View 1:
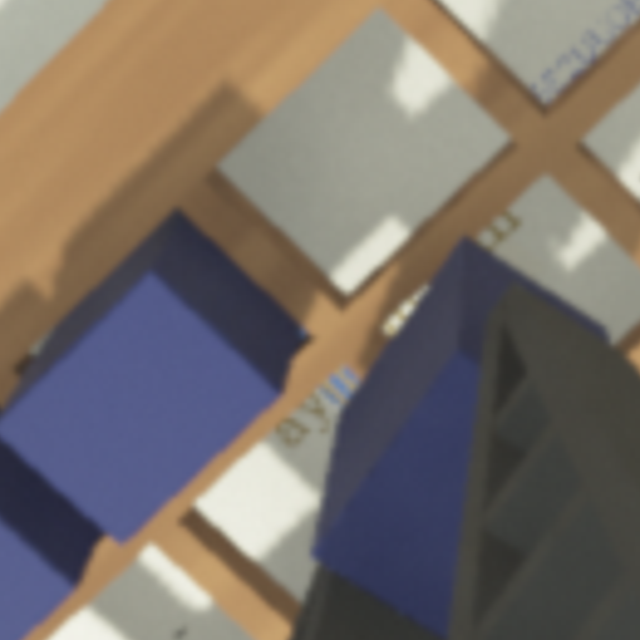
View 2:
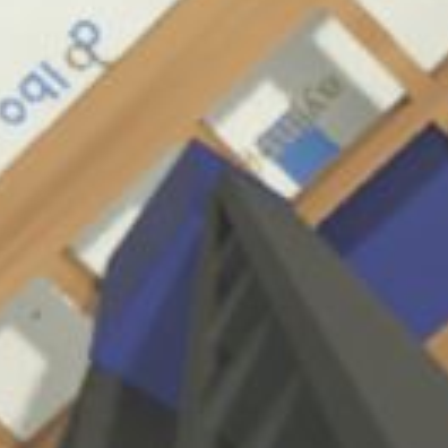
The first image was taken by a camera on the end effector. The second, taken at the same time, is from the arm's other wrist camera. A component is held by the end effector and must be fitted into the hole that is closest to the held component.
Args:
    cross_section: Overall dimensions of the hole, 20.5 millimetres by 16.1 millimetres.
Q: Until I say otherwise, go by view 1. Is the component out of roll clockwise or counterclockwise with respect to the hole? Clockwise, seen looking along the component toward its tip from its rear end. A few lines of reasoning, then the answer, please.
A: Across its tip, its midline runs from (400, 323) to (543, 415)
Matched to the hole, that would run from (411, 310) to (532, 427)
So it's rolled about 11° counterclockwise
=> Counterclockwise
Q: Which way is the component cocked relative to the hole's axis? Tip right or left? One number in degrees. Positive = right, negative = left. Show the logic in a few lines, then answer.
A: Tip at (472, 369)
10 mm back along its center line: (470, 412)
If it were straight, that would be at (469, 412)
The difference has a component of 0.9 px right
At about 12.86 px/mm, that's 0.9 / 12.86 = 0.1 mm
Its rear end leans asin(0.1 / 10) = 1° that way, so its tip points left
=> -1
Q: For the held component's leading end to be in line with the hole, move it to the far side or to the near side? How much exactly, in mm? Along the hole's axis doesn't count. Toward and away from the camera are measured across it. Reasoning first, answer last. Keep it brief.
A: View 1: tip at (472, 369), hole at (524, 323)
View 2: tip at (198, 229), hole at (163, 244)
Let g be the gap along the axis, d the offset away from view 1's camera, and s the offset to the right in view 1
s ≈ -4.3 mm
In view 1 it looks 3.7 mm out along the axis: 0.31 g + 0.95 d + 0.04 s = 3.7
In view 2 it looks -2.1 mm out along the axis: 0.34 g - 0.94 d + 0.06 s = -2.1
Solving: g = 3.1 mm, d = 3.1 mm
=> 3.1 mm to the near side
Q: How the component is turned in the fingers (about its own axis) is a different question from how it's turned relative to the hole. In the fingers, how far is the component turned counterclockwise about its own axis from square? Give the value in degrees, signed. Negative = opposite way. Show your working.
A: Across its tip, its midline runs from (400, 323) to (543, 415)
Square in the fingers, that would run from (400, 323) to (543, 415)
So it's rolled about 0°
=> 0
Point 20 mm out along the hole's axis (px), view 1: (526, 407)
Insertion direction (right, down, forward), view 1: [0.03, -0.28, 0.96]
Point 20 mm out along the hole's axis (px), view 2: (158, 306)
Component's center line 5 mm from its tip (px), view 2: (198, 243)
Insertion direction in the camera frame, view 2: [0.02, -0.27, 0.96]
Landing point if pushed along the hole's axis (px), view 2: (198, 220)
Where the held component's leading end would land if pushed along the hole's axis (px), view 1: (472, 357)
